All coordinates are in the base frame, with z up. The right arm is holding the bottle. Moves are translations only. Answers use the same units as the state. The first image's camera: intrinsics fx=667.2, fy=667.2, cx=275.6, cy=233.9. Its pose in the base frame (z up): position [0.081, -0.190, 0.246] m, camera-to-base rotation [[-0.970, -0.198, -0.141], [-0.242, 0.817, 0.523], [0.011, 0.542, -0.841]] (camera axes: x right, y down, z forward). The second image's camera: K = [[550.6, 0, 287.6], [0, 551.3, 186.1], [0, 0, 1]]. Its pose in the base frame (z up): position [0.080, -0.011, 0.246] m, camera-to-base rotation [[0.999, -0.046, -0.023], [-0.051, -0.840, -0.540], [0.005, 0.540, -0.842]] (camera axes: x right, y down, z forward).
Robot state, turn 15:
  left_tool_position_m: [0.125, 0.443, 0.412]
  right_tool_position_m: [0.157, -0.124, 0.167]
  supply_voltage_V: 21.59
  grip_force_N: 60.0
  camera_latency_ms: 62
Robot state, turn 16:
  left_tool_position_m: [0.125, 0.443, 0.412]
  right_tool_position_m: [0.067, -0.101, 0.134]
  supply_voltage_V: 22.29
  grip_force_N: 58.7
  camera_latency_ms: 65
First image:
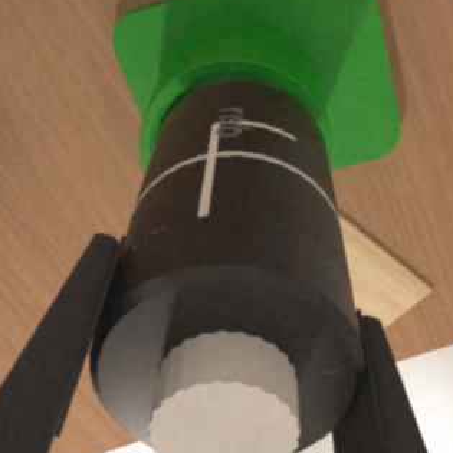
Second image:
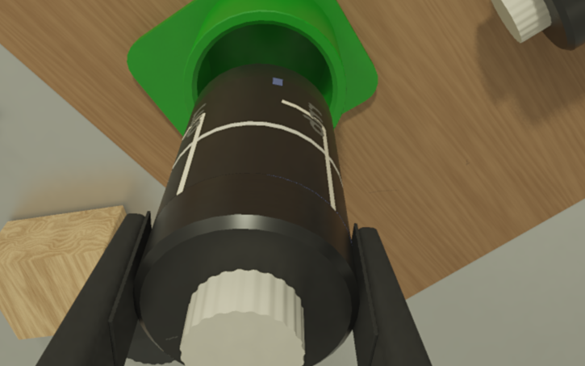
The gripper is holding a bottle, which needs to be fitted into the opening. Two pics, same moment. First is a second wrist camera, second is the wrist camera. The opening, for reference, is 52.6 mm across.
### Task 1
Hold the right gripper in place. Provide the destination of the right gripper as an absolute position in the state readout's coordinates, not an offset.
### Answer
[0.067, -0.101, 0.134]
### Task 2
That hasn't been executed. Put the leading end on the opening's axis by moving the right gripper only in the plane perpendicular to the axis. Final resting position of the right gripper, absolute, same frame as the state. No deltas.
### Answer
[0.068, -0.094, 0.134]
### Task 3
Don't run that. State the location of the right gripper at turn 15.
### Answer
[0.157, -0.124, 0.167]
